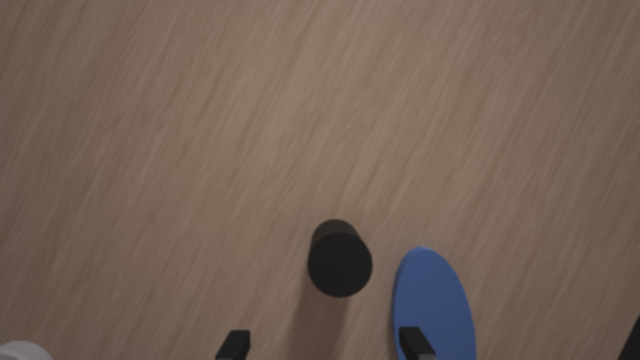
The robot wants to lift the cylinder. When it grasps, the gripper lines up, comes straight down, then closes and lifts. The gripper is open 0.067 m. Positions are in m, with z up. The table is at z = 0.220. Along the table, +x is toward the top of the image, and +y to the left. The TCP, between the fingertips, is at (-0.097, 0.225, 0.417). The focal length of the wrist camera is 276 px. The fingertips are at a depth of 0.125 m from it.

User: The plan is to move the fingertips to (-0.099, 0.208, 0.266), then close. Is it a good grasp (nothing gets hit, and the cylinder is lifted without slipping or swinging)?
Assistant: Yes.

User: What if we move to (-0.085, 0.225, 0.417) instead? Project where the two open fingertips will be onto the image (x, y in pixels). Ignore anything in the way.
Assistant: (251, 312) and (399, 309)

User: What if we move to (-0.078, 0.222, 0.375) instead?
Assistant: (273, 266) and (383, 264)
